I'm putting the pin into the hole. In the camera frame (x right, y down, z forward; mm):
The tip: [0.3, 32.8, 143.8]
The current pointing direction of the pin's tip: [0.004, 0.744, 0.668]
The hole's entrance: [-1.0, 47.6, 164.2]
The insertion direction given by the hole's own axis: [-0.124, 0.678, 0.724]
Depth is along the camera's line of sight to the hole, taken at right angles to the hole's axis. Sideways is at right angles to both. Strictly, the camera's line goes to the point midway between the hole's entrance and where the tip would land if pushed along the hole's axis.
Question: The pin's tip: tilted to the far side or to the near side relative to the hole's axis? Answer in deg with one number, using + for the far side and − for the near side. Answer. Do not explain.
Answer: -3

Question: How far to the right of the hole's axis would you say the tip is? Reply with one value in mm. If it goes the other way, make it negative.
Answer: -1.1

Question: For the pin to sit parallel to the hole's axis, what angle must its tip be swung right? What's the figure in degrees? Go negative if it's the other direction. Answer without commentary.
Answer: -8

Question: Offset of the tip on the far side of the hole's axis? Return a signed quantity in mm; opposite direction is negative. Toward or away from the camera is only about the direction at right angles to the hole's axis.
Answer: -3.4
